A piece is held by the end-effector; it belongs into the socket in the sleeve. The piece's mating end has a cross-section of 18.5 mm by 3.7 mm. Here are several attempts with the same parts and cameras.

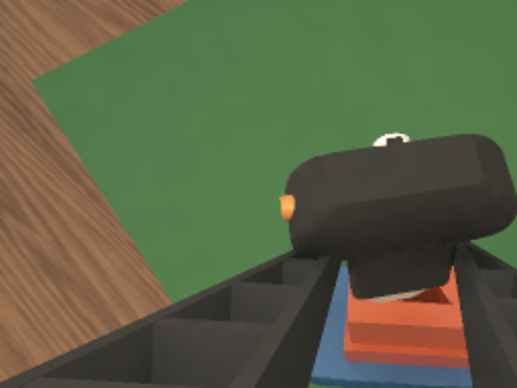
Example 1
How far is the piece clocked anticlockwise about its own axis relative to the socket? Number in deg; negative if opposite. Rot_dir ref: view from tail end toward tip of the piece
13
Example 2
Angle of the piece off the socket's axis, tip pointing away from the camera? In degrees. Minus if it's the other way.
0
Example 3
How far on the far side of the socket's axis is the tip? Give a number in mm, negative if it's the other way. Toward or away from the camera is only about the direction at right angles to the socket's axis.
-4
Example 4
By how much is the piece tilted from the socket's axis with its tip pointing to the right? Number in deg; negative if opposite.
0

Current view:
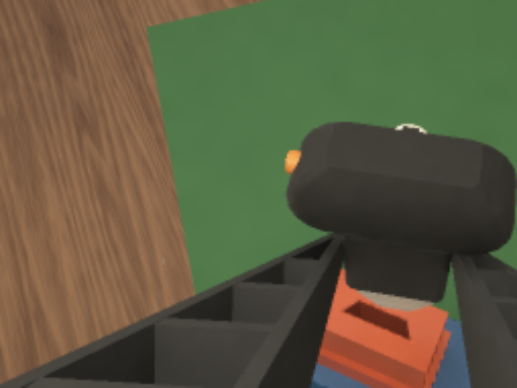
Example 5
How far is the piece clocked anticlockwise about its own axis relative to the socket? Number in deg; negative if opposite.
13
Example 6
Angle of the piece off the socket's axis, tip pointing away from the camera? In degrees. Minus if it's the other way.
-3
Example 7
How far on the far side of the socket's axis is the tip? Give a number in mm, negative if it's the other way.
-2
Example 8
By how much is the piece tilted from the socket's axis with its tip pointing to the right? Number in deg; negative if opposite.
0

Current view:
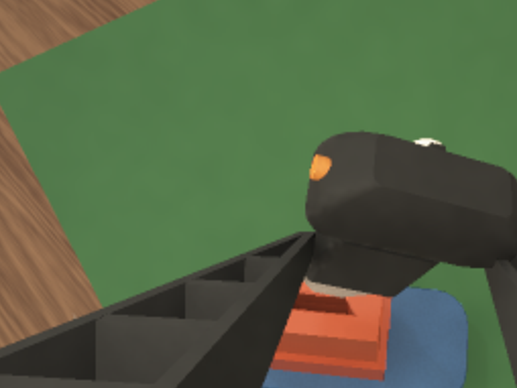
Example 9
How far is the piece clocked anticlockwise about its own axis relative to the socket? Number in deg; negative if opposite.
2
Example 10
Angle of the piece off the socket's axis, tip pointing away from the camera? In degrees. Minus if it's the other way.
7
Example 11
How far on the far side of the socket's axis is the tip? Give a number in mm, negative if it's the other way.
-1
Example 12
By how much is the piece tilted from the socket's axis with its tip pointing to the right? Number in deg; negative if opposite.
-21

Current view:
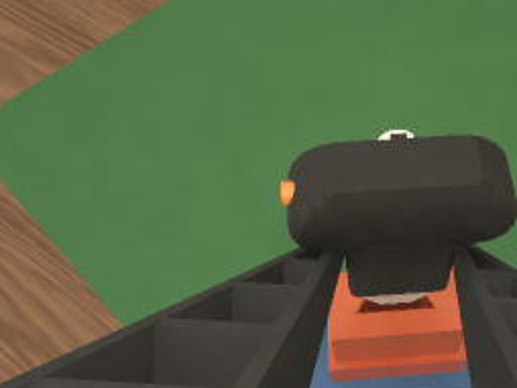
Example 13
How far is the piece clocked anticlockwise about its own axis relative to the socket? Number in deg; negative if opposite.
0
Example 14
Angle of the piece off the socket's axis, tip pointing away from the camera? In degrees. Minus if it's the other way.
0
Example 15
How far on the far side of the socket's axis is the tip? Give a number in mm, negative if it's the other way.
0
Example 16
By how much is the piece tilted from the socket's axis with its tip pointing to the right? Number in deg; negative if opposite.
0

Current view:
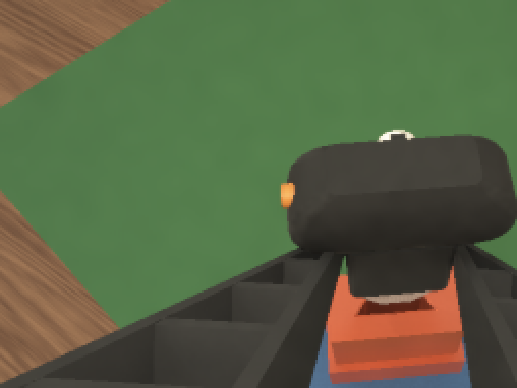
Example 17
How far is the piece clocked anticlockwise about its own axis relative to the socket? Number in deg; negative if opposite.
0
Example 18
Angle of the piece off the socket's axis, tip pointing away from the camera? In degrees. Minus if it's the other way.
0
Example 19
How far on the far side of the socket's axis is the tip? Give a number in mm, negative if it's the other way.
0
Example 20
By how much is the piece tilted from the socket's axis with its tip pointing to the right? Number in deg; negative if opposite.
0

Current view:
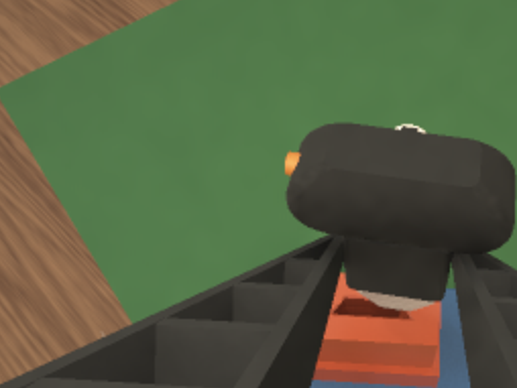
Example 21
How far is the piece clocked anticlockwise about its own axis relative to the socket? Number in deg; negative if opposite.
-6
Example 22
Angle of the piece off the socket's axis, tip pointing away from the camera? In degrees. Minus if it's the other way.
-3
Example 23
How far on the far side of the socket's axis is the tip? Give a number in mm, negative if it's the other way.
0
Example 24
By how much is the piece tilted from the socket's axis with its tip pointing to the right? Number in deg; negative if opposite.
0

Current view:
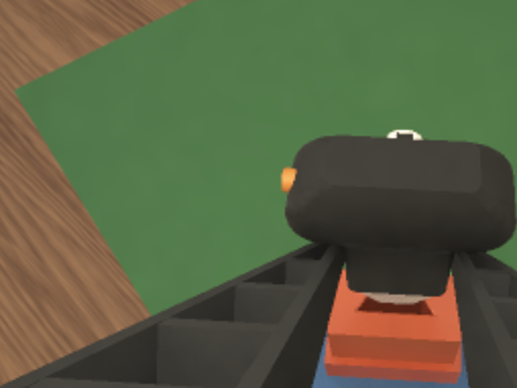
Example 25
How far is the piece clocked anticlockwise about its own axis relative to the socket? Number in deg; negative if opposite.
0
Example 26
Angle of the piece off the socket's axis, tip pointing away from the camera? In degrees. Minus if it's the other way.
0
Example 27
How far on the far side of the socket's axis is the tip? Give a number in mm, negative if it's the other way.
0
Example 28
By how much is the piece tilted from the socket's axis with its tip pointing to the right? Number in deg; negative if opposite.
0

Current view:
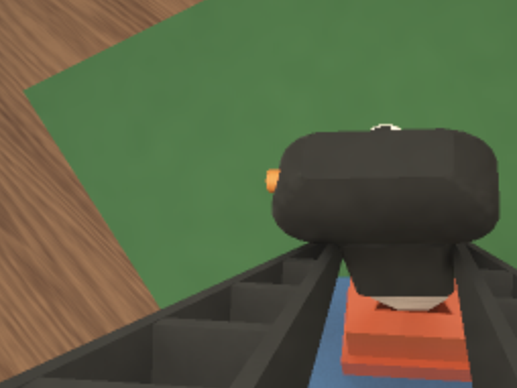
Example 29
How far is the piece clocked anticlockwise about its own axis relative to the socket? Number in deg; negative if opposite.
0
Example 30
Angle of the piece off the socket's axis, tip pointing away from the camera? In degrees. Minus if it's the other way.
-2
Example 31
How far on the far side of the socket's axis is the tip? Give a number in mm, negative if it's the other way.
-2
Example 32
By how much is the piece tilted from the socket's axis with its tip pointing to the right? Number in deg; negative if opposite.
8
